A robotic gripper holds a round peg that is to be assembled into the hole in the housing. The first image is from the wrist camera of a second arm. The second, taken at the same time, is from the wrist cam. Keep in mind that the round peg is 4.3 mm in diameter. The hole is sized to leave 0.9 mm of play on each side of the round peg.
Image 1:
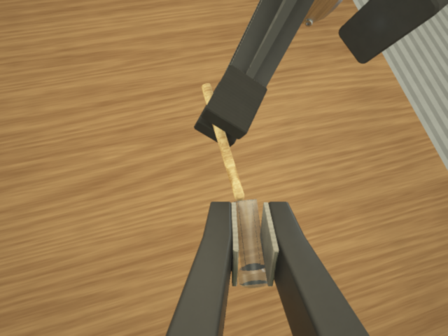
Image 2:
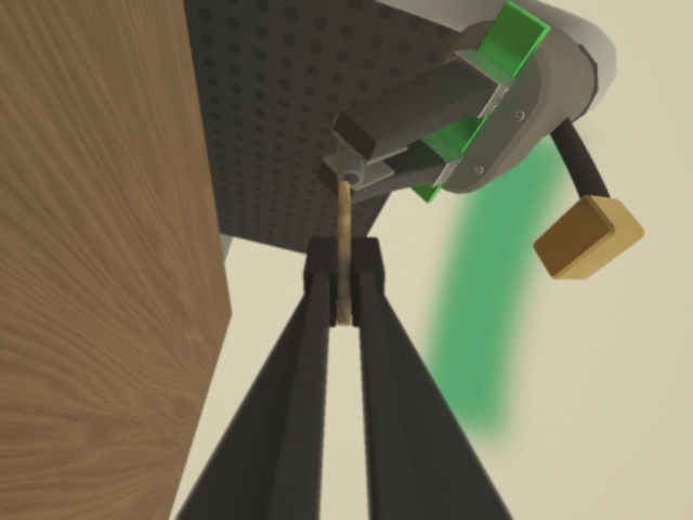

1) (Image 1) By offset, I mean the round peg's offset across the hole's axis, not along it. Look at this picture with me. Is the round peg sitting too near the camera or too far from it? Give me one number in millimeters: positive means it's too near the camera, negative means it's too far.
-2 mm
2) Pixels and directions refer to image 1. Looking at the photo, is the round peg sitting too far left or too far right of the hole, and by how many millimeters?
Too far left, 2 mm
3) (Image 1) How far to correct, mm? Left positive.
-2 mm
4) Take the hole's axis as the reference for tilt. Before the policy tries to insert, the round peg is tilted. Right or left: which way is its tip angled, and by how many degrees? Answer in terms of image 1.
Right, 10 degrees
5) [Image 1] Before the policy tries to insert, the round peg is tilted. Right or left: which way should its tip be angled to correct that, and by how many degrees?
Left, 10 degrees
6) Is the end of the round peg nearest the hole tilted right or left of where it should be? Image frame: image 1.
right
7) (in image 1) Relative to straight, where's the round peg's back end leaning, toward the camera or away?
It's leaning toward the camera.
